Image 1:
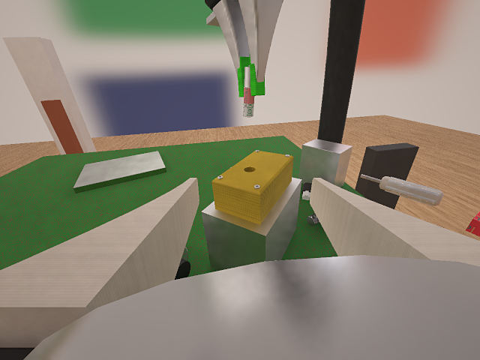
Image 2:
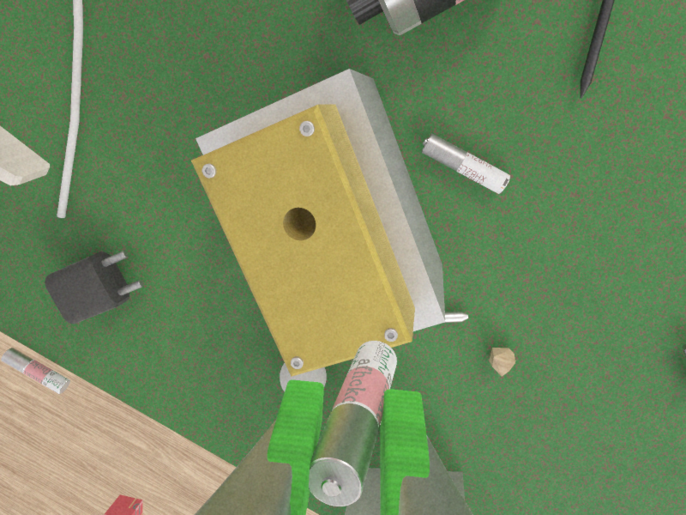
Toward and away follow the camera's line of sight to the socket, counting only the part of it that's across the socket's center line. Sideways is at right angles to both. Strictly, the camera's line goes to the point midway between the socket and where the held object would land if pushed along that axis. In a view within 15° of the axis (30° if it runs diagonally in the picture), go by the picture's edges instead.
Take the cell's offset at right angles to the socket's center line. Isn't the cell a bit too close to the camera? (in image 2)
No
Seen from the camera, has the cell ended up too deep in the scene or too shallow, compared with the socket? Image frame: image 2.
Too deep
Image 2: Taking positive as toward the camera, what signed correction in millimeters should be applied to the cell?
+7.2 mm
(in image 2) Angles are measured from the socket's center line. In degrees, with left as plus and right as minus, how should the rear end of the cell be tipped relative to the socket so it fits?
-2°
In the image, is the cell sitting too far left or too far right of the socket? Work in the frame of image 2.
Right
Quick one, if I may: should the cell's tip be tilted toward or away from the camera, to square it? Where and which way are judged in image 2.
Away
